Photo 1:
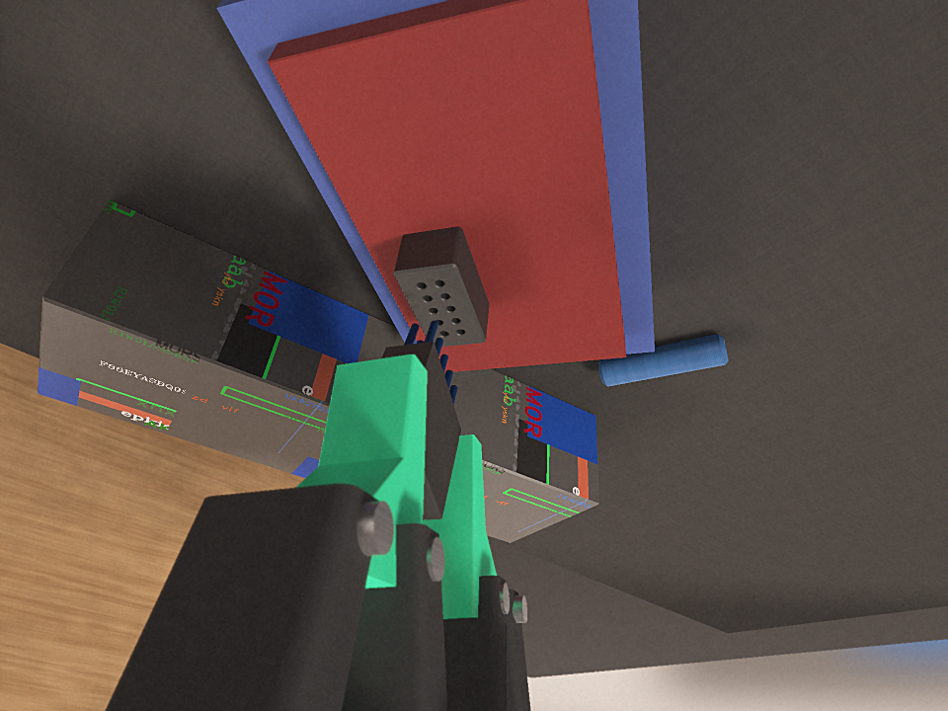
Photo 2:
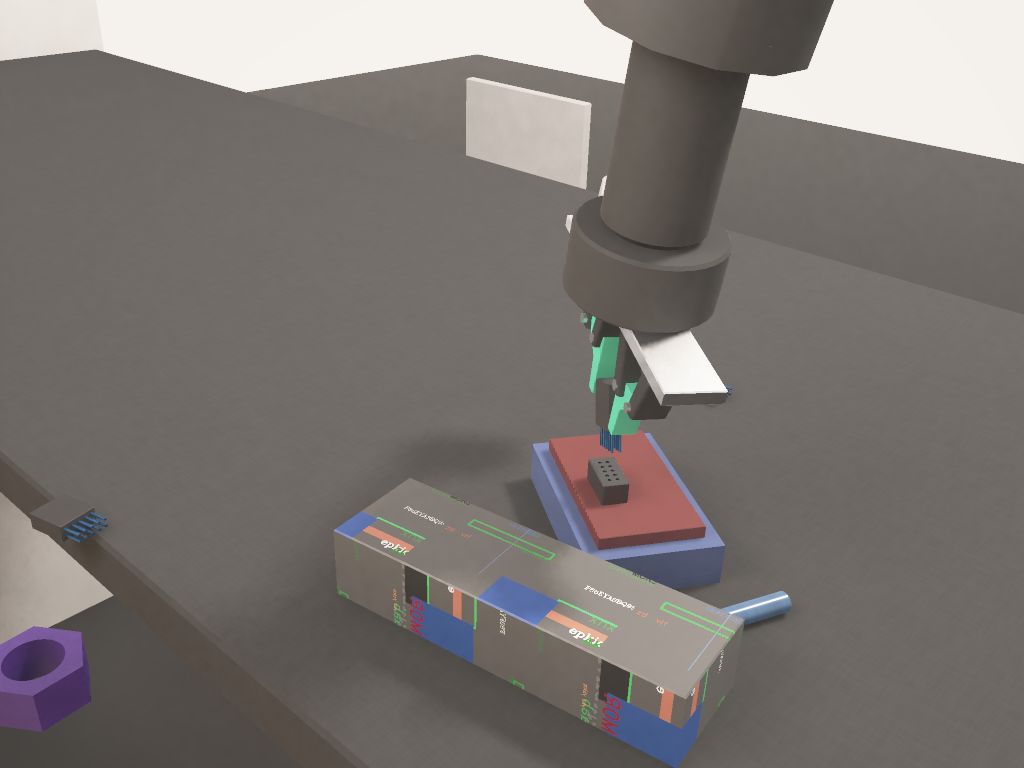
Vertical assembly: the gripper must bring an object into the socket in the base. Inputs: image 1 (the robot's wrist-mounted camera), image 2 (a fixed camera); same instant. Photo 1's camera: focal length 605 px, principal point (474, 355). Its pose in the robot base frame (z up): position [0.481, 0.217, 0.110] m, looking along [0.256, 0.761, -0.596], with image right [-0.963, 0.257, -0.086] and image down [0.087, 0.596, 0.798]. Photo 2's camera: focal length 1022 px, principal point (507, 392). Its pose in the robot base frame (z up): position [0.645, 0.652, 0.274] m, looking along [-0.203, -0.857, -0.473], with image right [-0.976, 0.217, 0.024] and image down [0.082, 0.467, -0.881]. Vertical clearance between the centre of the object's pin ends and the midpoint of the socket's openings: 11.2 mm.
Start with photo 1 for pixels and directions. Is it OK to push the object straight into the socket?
No. Tilt the object's tail end 5° right and 18° farther from the camera, pivoting on its tip. Then slide it straight in.
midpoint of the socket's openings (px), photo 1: (442, 310)
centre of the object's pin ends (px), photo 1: (435, 358)
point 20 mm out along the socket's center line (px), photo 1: (428, 399)
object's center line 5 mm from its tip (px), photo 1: (430, 374)
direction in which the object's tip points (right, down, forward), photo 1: [0.13, -0.57, 0.81]
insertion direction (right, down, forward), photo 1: [0.09, -0.80, 0.60]
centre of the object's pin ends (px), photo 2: (610, 448)
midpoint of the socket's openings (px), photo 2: (608, 470)
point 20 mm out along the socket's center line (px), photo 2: (611, 430)
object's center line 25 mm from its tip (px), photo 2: (611, 391)
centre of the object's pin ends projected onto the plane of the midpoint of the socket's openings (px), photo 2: (608, 470)
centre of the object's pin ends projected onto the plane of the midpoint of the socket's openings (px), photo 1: (442, 311)
